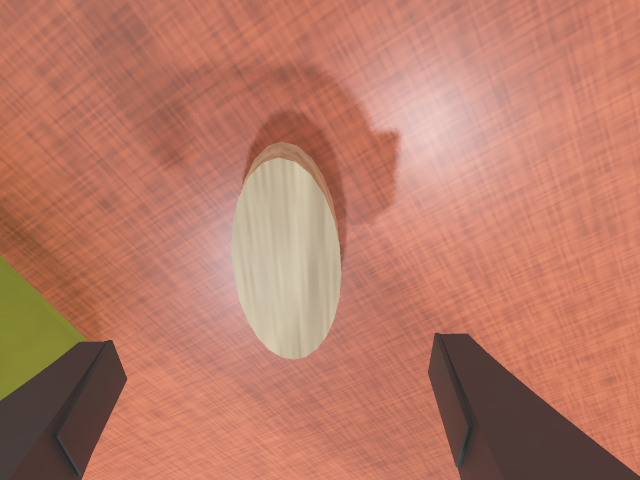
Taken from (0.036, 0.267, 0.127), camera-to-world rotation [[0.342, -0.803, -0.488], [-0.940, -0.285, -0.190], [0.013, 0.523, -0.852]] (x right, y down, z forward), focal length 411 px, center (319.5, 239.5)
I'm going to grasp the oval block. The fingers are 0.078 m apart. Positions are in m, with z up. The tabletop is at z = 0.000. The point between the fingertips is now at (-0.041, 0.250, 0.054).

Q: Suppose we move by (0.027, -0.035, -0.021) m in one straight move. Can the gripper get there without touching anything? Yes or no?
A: Yes
